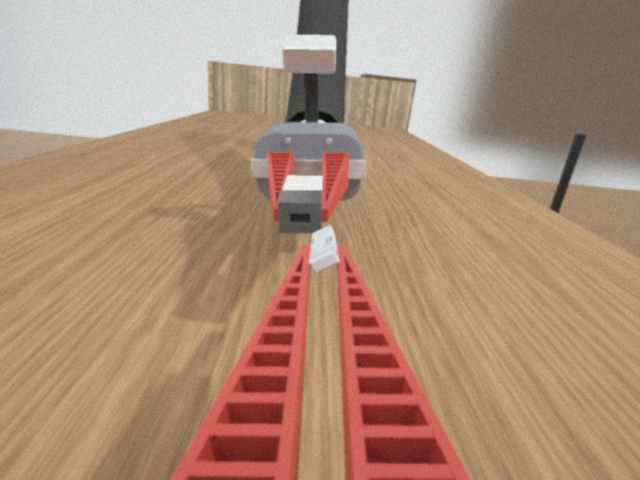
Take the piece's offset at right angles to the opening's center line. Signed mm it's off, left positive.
-13.3 mm
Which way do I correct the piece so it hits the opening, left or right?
left
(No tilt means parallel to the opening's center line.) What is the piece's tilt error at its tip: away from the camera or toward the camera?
The tip is off by 12° away from the camera.
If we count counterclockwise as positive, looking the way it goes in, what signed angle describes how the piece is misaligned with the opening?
26°
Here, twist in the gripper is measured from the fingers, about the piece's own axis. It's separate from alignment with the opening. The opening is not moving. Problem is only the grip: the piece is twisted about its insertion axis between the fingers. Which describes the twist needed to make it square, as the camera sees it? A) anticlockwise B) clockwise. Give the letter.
B
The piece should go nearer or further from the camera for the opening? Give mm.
Nearer, 2.9 mm.
